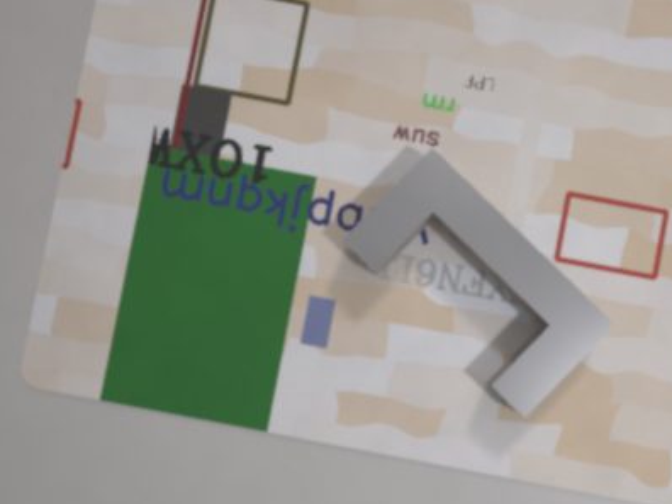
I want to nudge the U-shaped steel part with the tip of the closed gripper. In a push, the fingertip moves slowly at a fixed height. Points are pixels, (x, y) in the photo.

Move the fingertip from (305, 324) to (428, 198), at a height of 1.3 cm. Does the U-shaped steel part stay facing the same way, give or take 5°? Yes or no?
No
